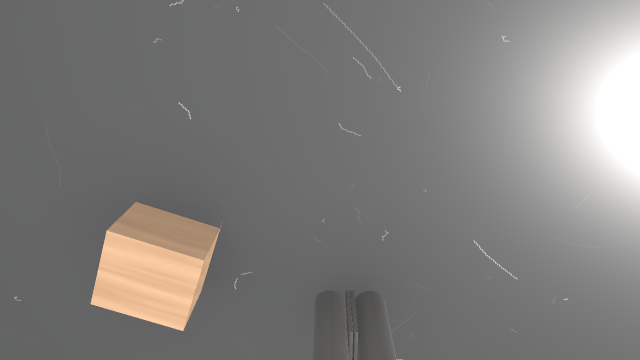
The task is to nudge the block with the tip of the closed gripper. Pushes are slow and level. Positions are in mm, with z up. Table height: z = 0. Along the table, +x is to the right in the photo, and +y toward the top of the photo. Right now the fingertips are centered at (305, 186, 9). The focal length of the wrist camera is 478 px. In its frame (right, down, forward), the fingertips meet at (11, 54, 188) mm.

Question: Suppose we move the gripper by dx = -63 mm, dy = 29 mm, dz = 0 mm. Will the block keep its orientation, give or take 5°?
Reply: No

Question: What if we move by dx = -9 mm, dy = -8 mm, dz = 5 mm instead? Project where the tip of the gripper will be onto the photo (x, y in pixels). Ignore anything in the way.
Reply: (326, 340)

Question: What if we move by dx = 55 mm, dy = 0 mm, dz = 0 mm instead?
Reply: (490, 317)
